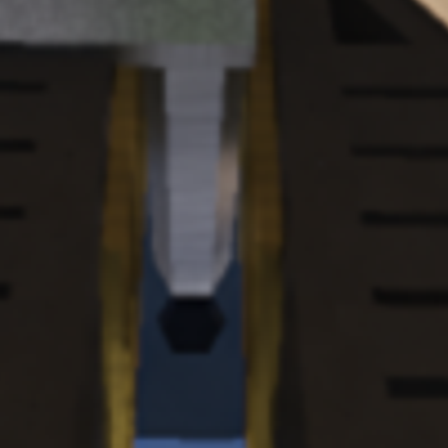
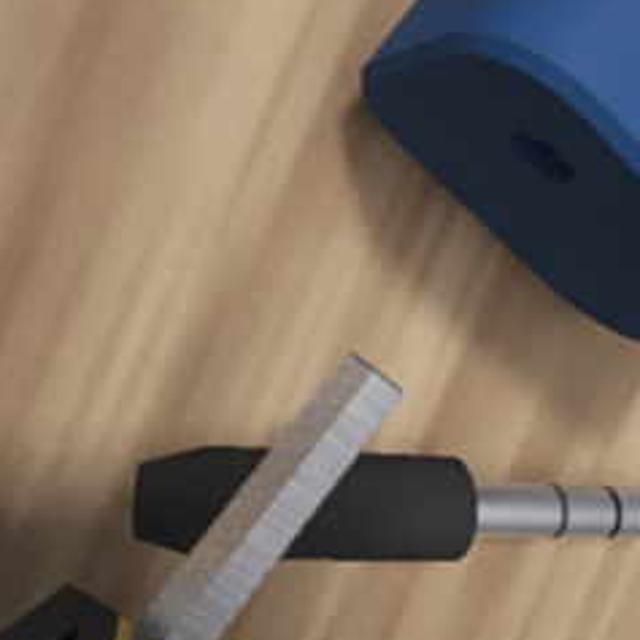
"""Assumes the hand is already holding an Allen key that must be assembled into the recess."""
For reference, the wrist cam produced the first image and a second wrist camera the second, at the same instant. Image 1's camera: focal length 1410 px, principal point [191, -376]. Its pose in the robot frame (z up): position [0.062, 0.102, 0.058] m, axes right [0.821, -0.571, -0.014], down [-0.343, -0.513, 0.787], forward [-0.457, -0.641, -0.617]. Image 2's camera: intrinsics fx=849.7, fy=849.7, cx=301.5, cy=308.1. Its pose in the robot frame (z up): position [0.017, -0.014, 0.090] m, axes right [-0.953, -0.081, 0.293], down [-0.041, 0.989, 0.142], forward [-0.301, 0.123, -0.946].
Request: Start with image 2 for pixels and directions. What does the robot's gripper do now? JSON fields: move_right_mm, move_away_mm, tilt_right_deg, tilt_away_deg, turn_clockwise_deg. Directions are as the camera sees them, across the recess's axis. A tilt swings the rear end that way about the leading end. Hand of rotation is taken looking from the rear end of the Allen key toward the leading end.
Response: {"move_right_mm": 0.0, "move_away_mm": 0.0, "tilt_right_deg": 0, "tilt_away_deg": 0, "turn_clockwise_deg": 0}
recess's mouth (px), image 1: [191, 320]
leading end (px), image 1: [192, 259]
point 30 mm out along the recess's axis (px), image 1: [192, 234]
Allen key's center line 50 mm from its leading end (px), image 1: [195, 18]
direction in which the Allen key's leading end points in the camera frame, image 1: [0.00, 0.62, 0.78]
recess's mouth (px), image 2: [541, 158]
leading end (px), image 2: [377, 372]
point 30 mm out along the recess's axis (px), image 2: [320, 446]
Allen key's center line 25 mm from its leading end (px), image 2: [185, 621]
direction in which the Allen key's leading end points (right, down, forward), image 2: [0.62, -0.79, 0.06]
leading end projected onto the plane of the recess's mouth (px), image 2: [541, 158]
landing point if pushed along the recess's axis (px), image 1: [191, 320]
